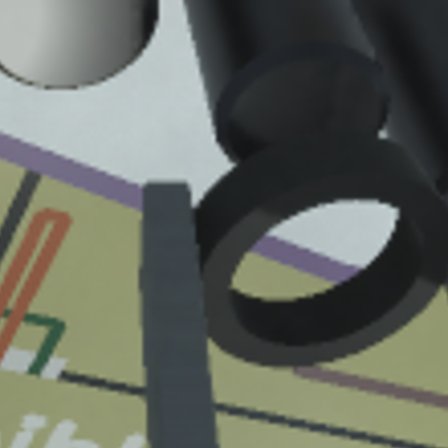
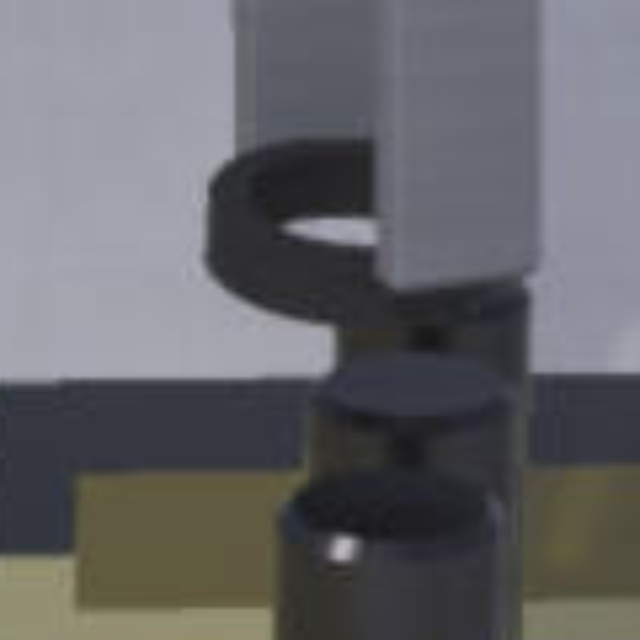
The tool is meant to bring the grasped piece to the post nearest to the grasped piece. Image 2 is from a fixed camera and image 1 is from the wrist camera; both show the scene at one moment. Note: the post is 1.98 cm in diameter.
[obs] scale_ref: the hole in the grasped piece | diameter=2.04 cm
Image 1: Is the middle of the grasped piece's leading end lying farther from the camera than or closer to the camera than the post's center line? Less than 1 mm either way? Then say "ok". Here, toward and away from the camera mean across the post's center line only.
farther
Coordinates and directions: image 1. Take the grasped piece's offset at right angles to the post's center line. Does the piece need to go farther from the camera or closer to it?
Closer to the camera, by 5 mm.
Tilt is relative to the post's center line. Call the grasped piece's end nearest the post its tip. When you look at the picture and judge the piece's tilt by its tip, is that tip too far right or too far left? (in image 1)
The tip is too far left.
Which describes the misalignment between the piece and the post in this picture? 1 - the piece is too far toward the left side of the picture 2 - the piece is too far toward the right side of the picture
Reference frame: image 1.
1
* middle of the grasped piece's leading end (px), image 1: (305, 231)
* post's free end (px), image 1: (304, 122)
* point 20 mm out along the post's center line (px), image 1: (347, 249)
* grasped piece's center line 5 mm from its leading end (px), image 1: (321, 264)
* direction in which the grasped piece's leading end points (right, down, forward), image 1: [-0.18, -0.61, 0.77]
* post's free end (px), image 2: (413, 383)
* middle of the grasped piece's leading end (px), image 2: (354, 265)
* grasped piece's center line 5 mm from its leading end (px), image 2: (358, 215)
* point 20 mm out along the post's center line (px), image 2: (418, 175)
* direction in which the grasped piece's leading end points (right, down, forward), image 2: [-0.10, 0.94, 0.33]
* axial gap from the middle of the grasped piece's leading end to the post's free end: 12 mm
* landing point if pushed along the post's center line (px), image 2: (352, 385)
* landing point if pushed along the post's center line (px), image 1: (283, 160)
